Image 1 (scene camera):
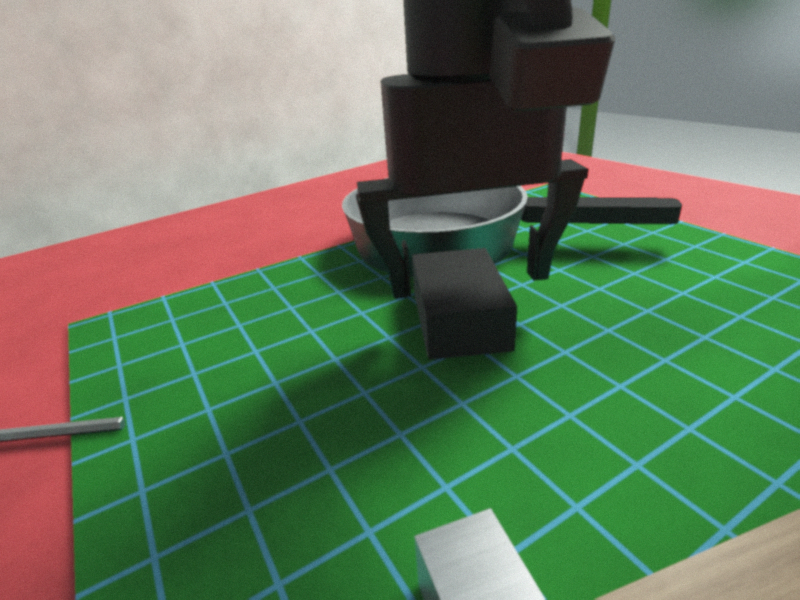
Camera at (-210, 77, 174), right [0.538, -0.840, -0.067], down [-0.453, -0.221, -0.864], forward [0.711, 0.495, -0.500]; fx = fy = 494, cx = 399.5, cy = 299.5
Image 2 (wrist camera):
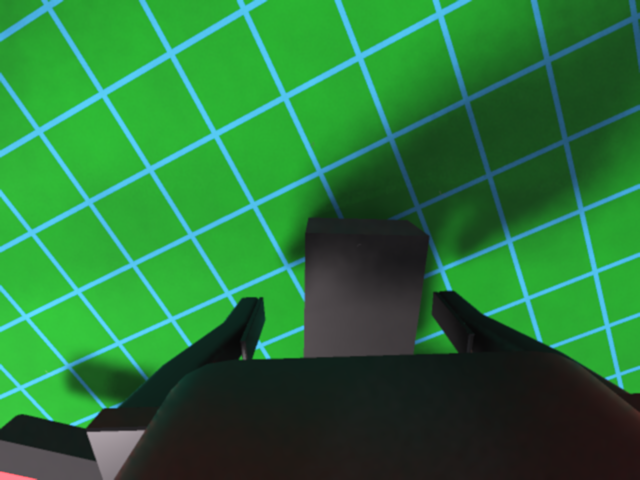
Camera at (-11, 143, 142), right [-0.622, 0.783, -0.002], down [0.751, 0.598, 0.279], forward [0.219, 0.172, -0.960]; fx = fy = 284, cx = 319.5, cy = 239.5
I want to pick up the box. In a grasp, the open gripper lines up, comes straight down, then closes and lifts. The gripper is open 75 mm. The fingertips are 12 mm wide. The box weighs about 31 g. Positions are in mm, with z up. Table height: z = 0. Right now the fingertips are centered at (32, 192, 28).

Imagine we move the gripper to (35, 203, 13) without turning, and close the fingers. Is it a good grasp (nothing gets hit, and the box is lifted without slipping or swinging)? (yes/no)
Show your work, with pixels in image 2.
Open fingertips: (283, 308) and (430, 303)
Their height above the table: 13 mm
Way in: clear.
The fingers overlap it by 18 mm from their tips.
Width at the pads: 51 mm
Once gripped, the pads press on it head-on.
Weight: about 31 g
Center of mass: (356, 303), 3 mm horizontally from the middle of where it's gripped
The pads can hold that.
Answer: yes

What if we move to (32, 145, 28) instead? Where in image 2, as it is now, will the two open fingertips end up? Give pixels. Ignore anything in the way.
(172, 245) and (350, 239)

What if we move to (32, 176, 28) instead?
(234, 287) and (404, 281)

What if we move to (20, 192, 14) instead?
(283, 277) and (437, 271)

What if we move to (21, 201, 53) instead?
(287, 336) and (495, 329)

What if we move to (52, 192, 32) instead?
(237, 344) and (403, 339)
